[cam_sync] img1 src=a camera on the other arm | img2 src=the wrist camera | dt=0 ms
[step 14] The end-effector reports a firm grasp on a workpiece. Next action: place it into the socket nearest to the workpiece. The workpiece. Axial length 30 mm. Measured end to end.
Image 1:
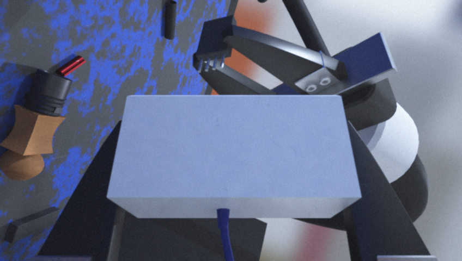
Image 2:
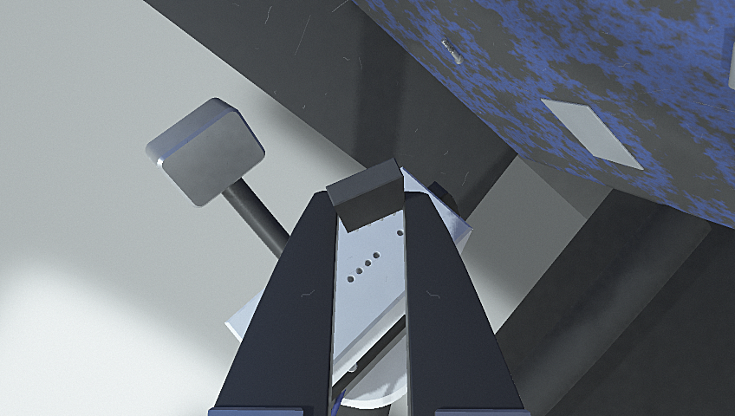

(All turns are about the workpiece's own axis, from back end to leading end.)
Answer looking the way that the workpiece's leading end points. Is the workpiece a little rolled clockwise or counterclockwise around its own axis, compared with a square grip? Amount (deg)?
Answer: Counterclockwise, 24°
